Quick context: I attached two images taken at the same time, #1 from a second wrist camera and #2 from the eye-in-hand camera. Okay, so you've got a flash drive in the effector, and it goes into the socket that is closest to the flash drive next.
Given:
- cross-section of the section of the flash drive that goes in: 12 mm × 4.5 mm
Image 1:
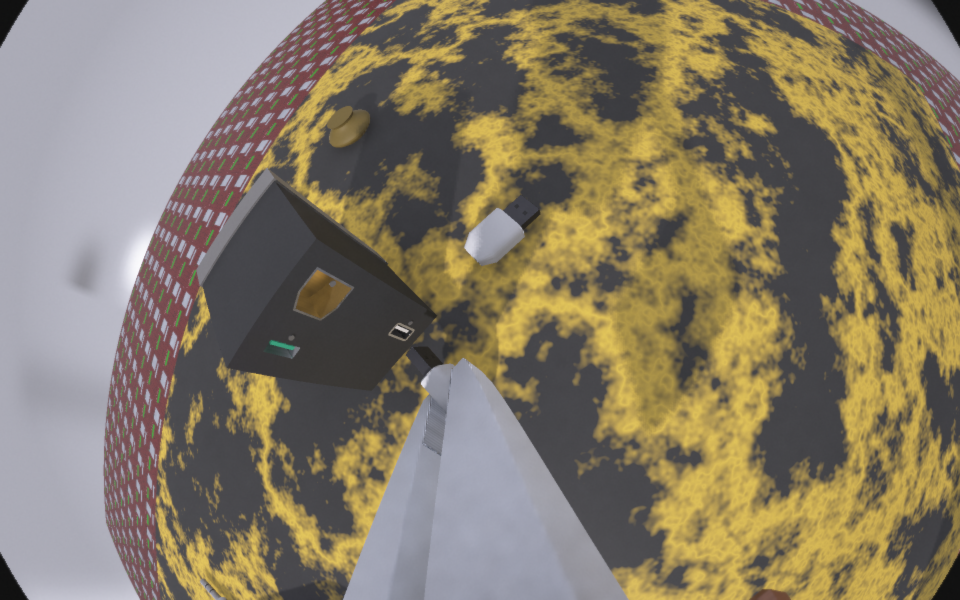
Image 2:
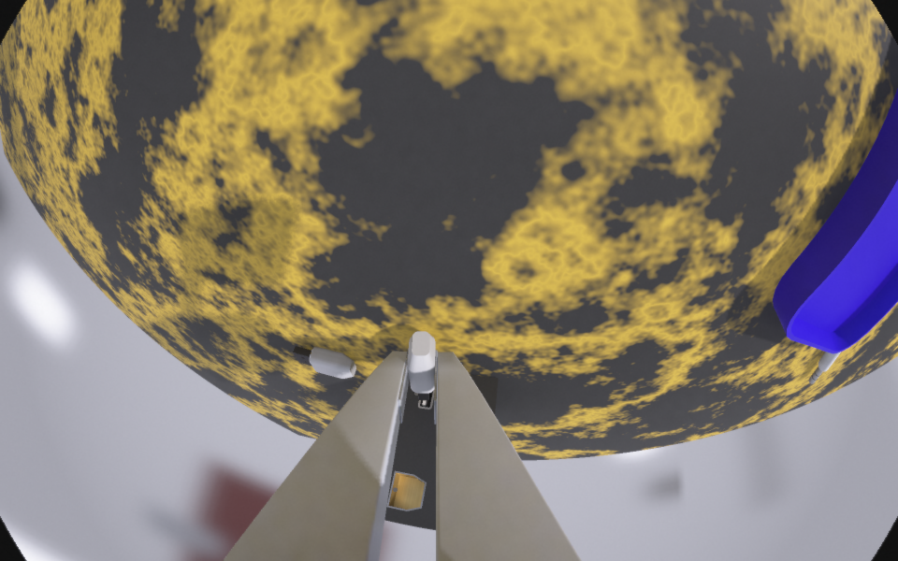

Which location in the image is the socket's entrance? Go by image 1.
[401, 332]

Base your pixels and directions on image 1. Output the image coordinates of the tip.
[416, 350]

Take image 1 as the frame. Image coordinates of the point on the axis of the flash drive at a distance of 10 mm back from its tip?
[433, 369]

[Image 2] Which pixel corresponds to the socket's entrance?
[427, 395]

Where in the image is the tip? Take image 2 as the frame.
[424, 388]

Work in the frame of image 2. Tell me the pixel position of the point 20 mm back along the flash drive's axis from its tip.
[422, 365]

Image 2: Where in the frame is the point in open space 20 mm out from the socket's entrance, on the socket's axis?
[422, 378]

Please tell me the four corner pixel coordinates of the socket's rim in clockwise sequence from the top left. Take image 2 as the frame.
[424, 383], [434, 384], [429, 407], [419, 406]

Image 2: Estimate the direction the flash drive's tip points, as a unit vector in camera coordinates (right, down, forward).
[-0.03, 0.74, 0.67]

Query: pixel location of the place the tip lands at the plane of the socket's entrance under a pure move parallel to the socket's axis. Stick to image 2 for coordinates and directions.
[426, 397]

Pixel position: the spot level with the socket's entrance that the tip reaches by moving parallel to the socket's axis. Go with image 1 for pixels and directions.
[400, 331]

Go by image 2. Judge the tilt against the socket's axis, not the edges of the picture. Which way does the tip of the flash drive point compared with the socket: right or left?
Left

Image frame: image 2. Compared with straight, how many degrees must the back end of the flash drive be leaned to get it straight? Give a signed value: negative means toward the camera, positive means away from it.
-4.0°

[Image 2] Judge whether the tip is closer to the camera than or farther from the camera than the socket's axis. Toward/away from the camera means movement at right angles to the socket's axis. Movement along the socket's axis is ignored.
closer

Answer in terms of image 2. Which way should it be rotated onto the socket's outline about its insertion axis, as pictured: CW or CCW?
CW

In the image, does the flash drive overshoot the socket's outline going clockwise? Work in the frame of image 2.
No.
